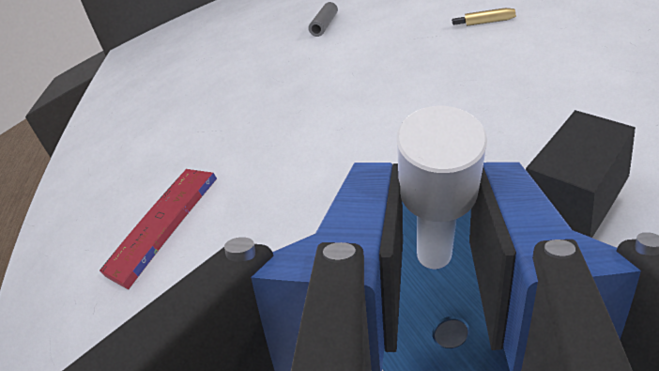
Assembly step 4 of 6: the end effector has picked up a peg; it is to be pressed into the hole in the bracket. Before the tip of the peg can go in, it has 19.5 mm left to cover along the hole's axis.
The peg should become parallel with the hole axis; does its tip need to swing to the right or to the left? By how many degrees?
9 degrees right

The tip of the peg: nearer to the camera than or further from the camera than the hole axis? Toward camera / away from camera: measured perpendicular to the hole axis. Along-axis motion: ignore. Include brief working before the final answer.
Tip at (434, 255), hole at (450, 332)
Gap along the axis ≈ 19.5 mm
Pushed straight in, it lands at (445, 291)
Its miss has a component of 40.3 px further from the camera
Scale that way ≈ 2.73 px/mm
Offset = 40.3 / 2.73 = 14.8 mm
Answer: Further

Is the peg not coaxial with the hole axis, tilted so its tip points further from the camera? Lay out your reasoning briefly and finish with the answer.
Tip at (434, 255)
30 mm back along its center line: (438, 194)
If it were straight, that would be at (411, 177)
The difference has a component of 20.1 px nearer to the camera
At about 2.89 px/mm, that's 20.1 / 2.89 = 7.0 mm
Its top leans asin(7.0 / 30) = 13° that way, so its tip points further from the camera
Answer: Yes
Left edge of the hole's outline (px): (434, 336)
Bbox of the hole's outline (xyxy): [434, 317, 467, 346]
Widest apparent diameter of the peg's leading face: 27 px
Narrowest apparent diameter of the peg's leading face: 24 px
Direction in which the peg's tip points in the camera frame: [0.00, 0.71, 0.71]
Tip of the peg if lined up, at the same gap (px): (439, 298)
